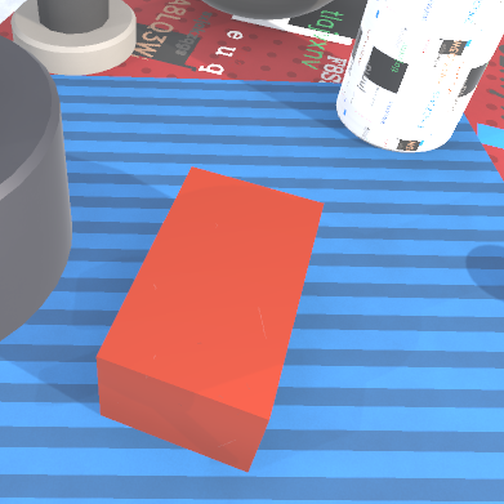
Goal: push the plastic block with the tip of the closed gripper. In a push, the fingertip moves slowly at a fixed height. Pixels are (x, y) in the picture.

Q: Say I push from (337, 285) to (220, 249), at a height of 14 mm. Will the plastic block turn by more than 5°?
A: Yes.
